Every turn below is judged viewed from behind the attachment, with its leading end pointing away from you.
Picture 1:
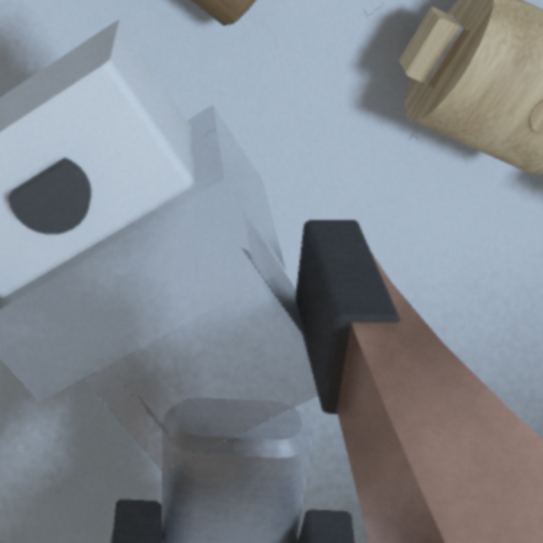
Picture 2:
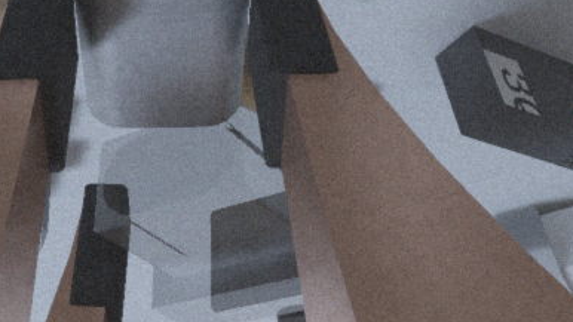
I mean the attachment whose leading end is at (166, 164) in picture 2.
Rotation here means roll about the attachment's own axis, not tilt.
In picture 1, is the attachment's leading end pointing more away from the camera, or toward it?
away
